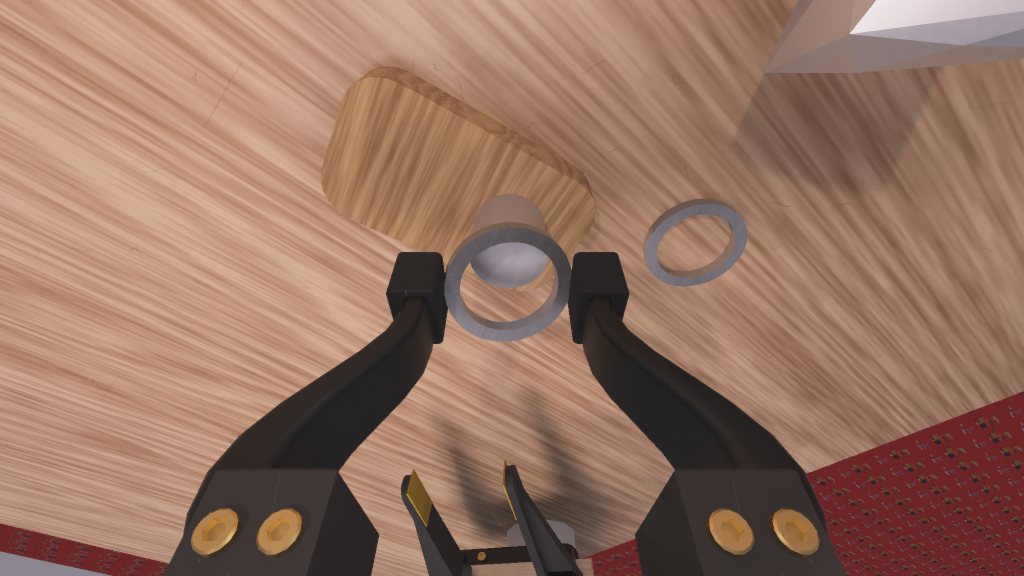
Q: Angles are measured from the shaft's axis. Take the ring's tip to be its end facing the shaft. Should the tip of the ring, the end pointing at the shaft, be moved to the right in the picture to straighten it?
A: Yes
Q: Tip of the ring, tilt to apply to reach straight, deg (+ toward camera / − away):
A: 10.1°
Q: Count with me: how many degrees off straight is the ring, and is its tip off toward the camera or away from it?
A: 10.1 degrees, away from the camera.
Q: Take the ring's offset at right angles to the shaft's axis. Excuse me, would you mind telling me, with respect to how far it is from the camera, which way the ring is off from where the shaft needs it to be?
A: Too far from the camera
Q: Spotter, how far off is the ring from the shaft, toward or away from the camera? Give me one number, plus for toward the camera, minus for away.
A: -2 mm
